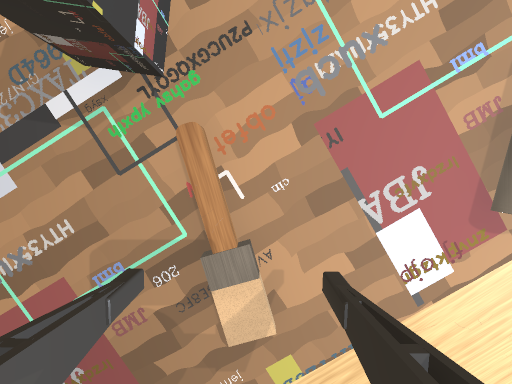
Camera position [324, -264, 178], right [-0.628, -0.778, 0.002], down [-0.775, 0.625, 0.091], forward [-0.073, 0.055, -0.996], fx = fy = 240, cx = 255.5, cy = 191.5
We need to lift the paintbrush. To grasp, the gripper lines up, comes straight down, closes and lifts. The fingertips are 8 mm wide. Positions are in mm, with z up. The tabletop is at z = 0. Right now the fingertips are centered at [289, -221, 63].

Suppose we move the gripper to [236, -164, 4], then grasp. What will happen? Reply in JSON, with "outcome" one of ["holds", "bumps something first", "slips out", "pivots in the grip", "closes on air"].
{"outcome": "slips out"}
